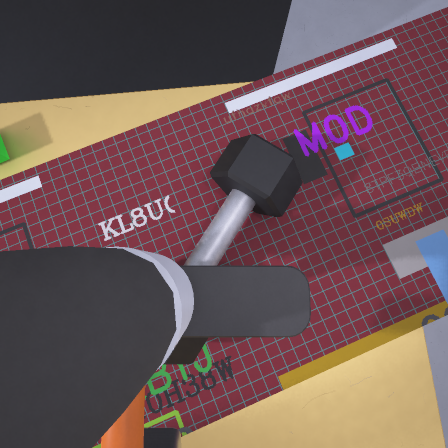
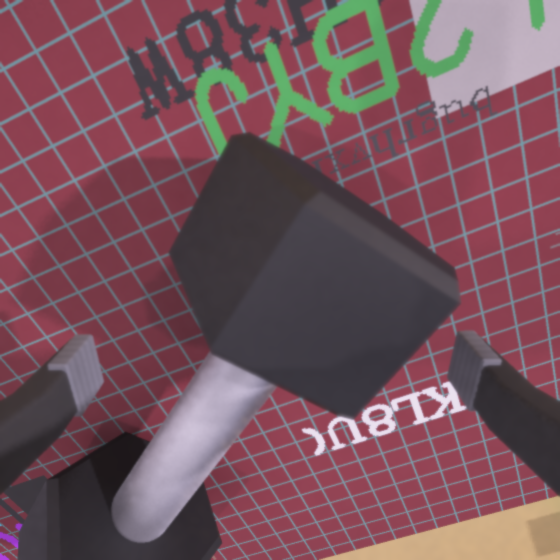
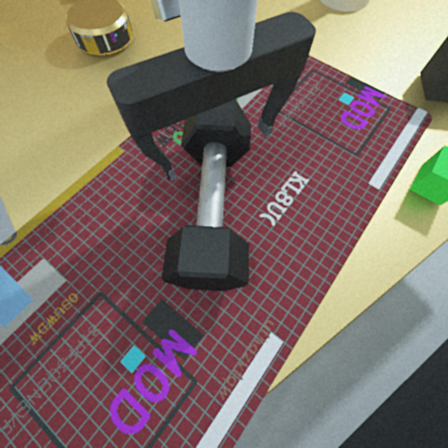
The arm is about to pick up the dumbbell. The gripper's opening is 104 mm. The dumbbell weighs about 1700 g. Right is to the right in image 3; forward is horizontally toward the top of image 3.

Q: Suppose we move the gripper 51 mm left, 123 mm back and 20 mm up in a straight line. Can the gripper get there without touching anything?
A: No
